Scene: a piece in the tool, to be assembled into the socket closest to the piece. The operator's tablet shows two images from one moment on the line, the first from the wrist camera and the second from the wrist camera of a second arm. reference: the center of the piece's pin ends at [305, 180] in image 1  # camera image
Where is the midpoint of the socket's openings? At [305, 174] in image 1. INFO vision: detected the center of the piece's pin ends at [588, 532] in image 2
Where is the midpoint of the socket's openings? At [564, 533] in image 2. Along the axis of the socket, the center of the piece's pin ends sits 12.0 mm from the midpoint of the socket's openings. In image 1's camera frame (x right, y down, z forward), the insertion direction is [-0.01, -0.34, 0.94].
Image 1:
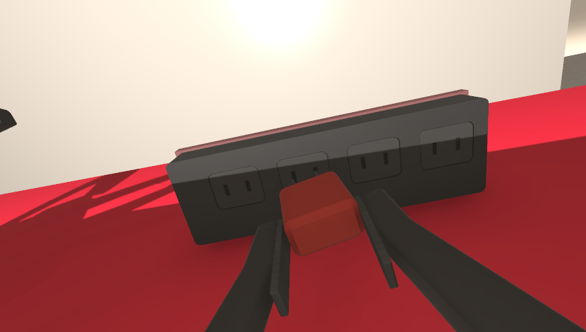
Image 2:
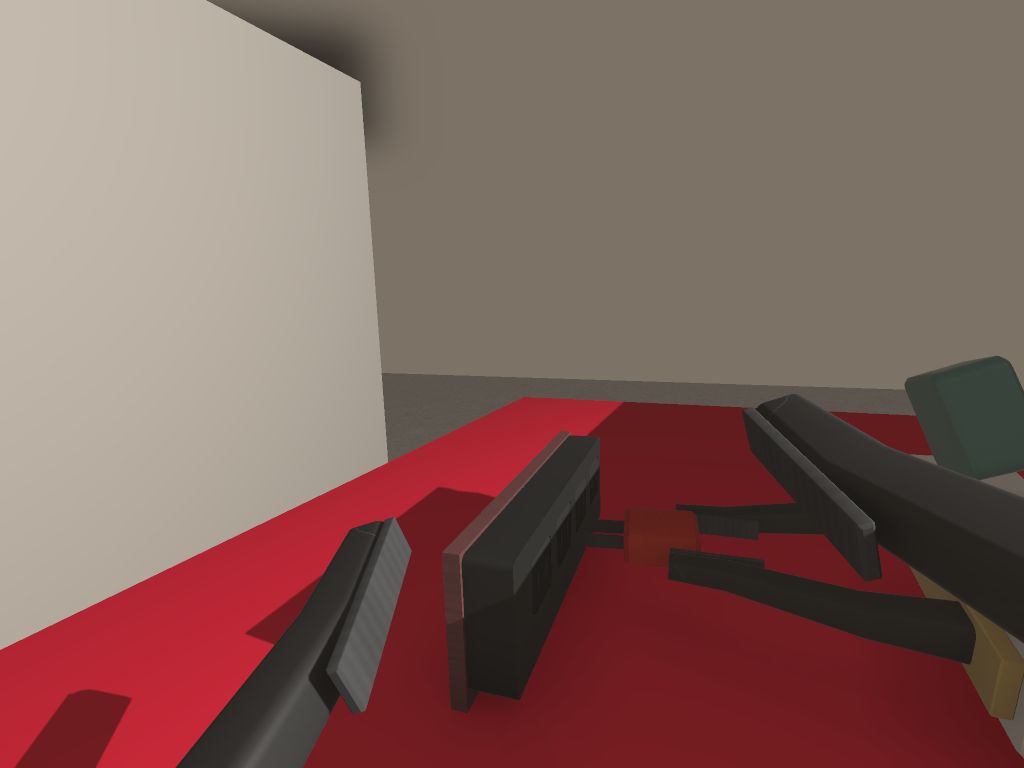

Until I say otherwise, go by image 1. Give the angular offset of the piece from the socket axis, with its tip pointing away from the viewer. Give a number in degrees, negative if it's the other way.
0.6
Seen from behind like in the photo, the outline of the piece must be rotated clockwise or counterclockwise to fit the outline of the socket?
clockwise
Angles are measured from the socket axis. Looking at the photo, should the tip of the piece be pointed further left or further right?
It should be pointed further right.
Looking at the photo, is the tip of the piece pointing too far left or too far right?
It's pointing too far left.
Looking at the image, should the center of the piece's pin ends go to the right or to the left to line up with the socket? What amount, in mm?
0.1 mm right
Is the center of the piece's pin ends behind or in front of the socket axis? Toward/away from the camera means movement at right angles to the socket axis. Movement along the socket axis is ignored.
In front
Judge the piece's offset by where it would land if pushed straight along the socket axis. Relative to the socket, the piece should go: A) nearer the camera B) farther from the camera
B
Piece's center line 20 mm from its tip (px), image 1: [312, 196]
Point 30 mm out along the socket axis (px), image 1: [308, 199]
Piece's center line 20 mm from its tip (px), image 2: [631, 535]
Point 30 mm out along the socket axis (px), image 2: [627, 540]
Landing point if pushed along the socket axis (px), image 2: [564, 529]
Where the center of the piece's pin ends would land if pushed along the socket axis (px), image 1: [304, 171]
